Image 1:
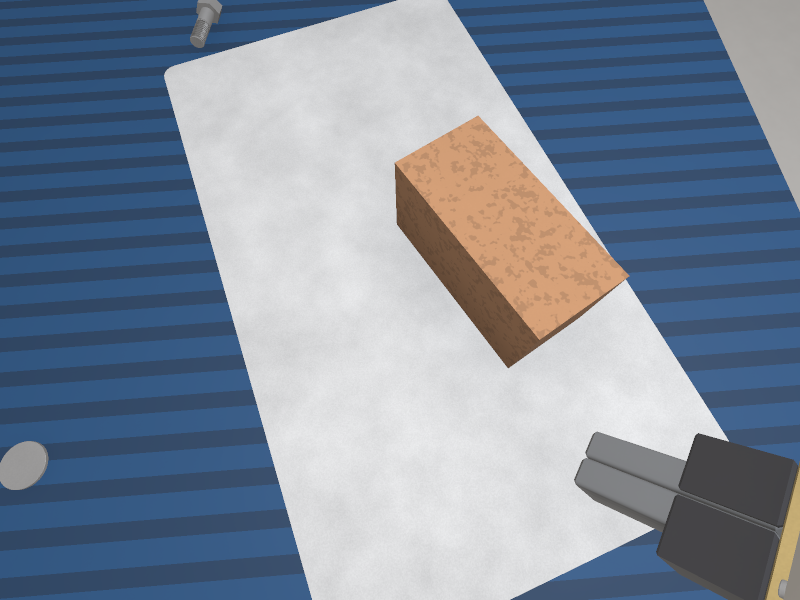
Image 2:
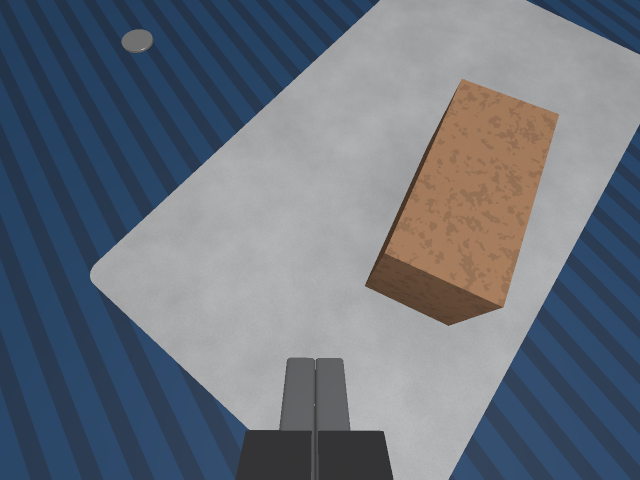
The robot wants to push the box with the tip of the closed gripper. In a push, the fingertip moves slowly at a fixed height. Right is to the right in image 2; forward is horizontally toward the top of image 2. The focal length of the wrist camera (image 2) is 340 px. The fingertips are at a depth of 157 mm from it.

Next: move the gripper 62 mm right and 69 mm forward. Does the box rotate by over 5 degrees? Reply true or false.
false

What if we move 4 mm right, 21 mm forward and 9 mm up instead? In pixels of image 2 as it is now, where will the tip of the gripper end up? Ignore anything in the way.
(323, 327)
